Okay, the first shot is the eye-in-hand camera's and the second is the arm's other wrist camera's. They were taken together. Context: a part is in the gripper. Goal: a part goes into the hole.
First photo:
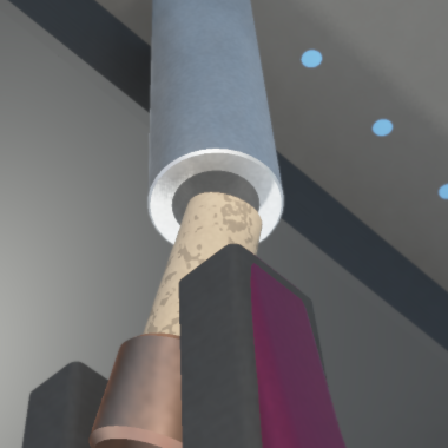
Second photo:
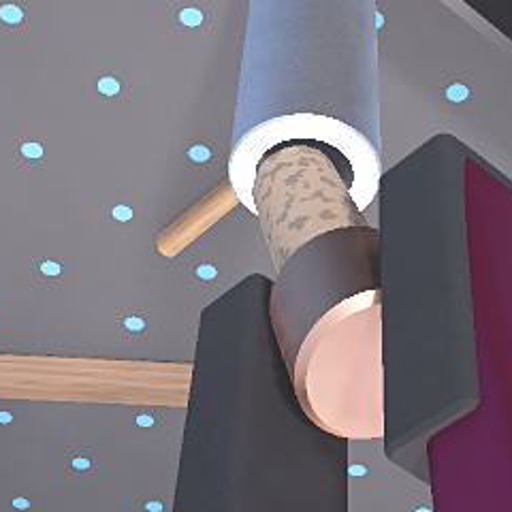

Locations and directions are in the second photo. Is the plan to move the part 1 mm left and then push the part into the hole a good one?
Not yet. That move goes the wrong way. Swing the part's rear end 15° left and 16° away from the camera, pivoting on its leading end. Shift the part 1 mm right. Then slide it straight in.

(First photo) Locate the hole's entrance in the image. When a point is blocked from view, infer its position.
(215, 205)

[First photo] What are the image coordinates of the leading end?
(224, 217)

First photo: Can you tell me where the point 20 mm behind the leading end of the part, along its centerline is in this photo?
(190, 337)

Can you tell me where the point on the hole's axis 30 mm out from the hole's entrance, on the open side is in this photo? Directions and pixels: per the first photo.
(227, 363)

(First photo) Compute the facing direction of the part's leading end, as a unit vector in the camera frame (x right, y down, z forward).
[0.30, -0.67, 0.68]

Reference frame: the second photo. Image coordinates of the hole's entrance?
(304, 175)

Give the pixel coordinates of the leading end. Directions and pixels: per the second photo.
(294, 186)

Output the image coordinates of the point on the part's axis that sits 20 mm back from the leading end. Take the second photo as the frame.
(333, 271)

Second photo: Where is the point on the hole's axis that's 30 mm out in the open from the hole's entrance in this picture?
(294, 371)

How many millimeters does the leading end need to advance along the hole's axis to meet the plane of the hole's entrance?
2 mm

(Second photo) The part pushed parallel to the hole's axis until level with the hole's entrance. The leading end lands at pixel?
(295, 173)

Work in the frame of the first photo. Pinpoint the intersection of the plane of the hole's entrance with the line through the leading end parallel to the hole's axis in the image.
(223, 207)

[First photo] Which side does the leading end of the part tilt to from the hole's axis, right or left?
Right
